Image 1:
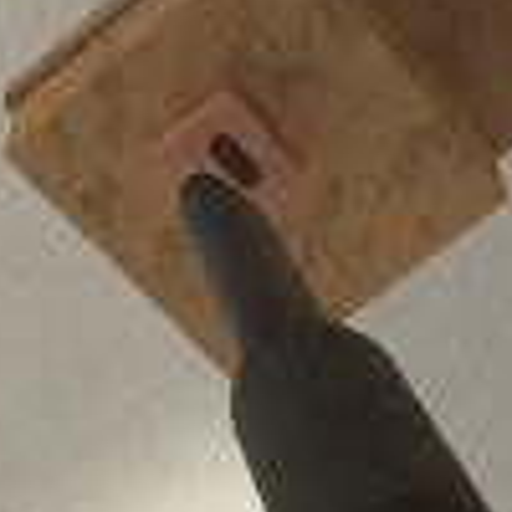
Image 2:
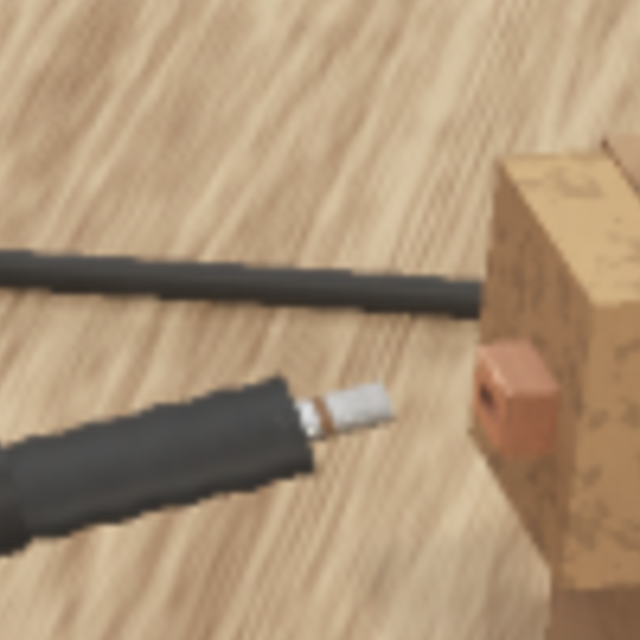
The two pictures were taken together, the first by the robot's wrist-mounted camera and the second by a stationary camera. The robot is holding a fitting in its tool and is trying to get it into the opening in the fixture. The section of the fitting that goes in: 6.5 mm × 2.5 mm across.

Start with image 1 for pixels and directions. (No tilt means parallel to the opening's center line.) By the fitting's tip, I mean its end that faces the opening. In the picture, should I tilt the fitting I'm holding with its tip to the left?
No
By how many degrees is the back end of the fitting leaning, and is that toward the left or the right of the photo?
9°, toward the right.
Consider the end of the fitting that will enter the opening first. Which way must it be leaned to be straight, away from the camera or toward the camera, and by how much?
Toward the camera, 8°
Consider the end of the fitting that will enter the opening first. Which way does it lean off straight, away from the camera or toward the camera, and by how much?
Away from the camera, 8°
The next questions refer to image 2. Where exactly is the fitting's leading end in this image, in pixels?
(387, 401)
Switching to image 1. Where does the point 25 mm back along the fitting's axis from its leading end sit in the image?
(271, 314)
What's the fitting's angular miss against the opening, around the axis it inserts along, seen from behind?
10 degrees clockwise
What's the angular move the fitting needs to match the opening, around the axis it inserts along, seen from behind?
10 degrees counterclockwise
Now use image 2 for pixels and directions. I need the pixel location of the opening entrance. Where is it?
(488, 401)
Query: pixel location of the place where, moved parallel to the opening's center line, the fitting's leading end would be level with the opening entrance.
(490, 394)
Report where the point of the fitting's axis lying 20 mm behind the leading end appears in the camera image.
(219, 443)
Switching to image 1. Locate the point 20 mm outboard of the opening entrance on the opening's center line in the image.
(235, 251)
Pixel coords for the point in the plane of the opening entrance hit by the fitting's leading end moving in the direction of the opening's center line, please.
(223, 165)
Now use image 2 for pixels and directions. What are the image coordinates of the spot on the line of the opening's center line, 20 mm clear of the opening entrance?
(319, 413)
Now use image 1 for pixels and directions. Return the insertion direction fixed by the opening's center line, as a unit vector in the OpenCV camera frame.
[-0.09, -0.56, 0.82]
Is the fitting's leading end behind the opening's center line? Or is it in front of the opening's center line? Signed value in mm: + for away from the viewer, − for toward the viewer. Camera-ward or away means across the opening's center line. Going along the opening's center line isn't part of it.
0.5
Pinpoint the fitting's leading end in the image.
(222, 218)
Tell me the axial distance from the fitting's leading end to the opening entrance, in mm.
12.1
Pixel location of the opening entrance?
(235, 161)
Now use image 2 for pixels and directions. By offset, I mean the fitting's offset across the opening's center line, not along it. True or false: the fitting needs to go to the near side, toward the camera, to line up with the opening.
False
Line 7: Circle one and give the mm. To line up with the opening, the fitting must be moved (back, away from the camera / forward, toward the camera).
Back, away from the camera, 1.0 mm
